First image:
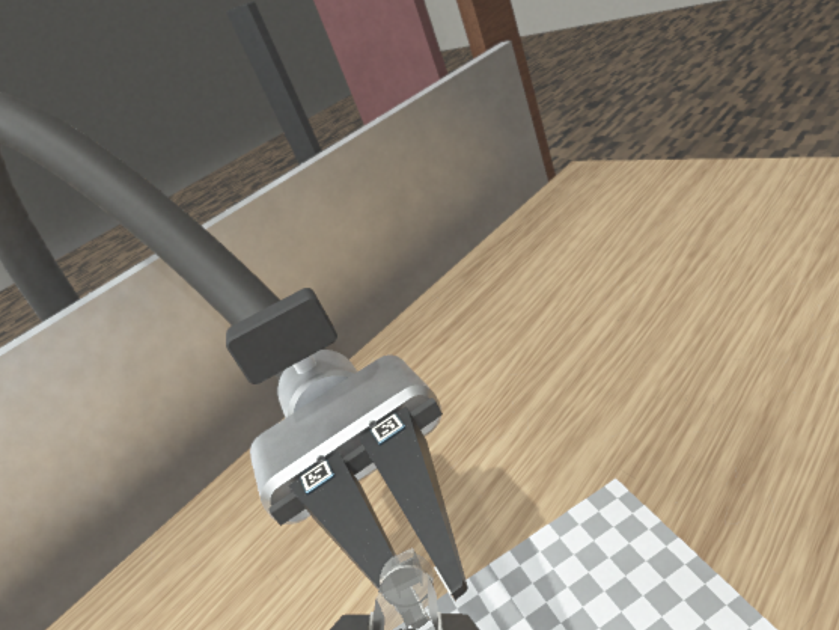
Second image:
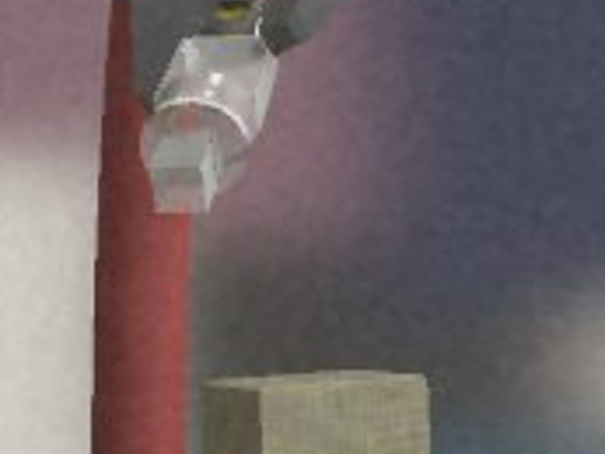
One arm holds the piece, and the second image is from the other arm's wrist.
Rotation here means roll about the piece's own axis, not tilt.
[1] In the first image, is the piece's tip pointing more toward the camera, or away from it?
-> away

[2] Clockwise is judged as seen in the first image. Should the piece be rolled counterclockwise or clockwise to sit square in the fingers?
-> clockwise

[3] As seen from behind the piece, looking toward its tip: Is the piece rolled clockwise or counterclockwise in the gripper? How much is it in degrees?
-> counterclockwise, 25.4°
